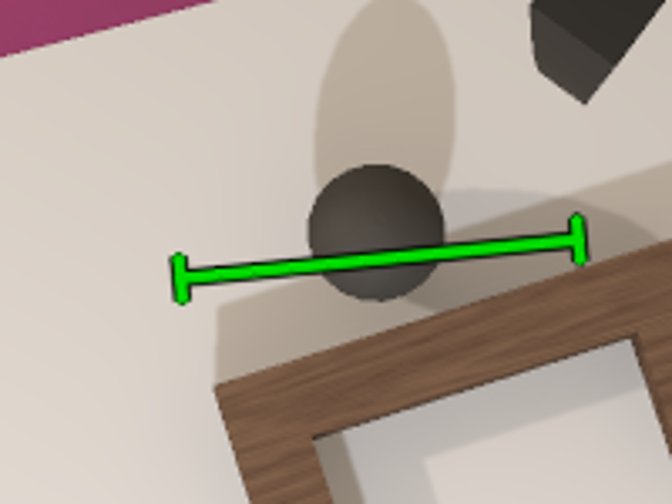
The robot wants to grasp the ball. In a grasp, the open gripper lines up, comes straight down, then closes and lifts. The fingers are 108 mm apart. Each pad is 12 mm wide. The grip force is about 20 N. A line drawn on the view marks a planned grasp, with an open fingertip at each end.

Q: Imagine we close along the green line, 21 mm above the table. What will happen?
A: It's held firmly, and lifts cleanly.
